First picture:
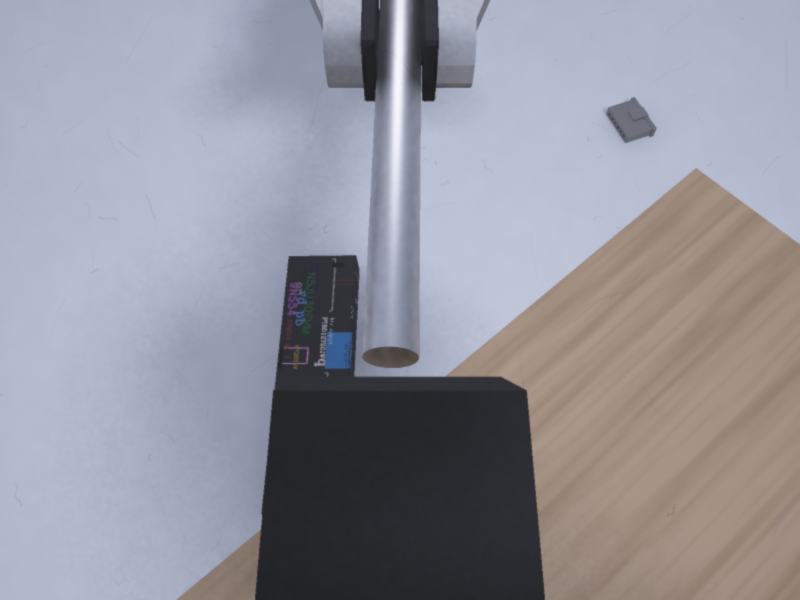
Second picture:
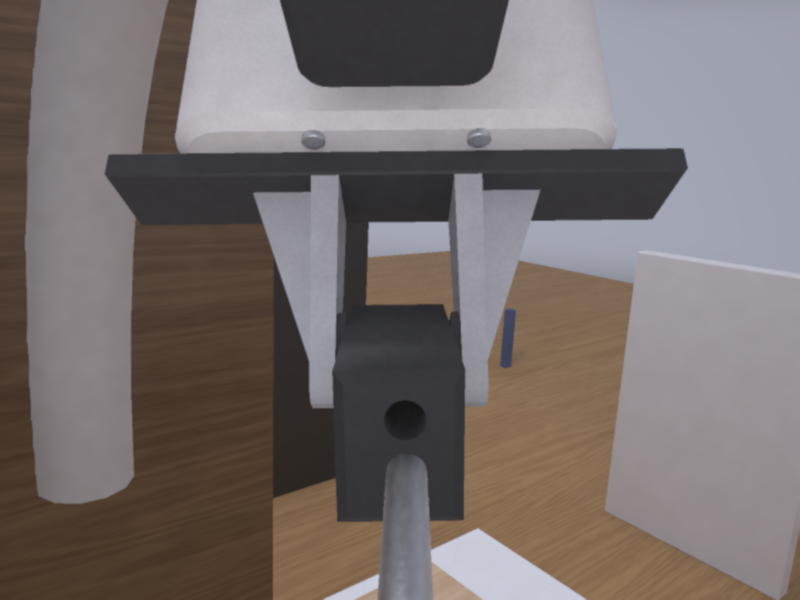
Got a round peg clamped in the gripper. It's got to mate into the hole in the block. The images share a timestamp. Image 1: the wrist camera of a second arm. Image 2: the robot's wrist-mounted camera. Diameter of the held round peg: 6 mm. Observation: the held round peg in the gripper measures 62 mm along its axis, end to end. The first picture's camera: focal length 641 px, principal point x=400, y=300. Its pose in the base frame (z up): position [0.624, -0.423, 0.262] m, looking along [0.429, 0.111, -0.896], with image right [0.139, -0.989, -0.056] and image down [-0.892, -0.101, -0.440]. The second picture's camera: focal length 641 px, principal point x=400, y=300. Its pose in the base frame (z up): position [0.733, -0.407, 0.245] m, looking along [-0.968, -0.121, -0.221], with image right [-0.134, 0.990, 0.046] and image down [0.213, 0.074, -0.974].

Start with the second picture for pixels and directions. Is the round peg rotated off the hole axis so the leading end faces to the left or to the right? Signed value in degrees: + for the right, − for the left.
1
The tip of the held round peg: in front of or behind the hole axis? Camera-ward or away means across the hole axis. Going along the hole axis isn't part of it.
behind
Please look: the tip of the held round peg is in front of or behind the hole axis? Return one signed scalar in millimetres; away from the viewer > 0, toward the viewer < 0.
5.7
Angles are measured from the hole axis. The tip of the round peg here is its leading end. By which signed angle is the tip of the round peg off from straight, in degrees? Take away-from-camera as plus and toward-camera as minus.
-2°
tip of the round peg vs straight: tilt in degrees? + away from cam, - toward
-2°
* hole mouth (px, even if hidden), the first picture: x=390, y=395
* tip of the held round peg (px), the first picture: x=390, y=357
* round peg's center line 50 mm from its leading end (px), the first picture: x=400, y=26
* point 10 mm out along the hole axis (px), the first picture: x=391, y=298
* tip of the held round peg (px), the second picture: x=406, y=472
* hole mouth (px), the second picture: x=405, y=420
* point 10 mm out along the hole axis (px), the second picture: x=406, y=448
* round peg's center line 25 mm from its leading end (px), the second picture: x=405, y=587
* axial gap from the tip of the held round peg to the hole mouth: 5.8 mm
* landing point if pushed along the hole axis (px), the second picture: x=406, y=454
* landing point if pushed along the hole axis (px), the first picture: x=390, y=412
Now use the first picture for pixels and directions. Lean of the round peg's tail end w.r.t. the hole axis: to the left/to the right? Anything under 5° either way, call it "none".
none
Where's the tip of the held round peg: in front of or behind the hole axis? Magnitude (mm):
behind, 5.7 mm
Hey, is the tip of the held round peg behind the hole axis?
yes
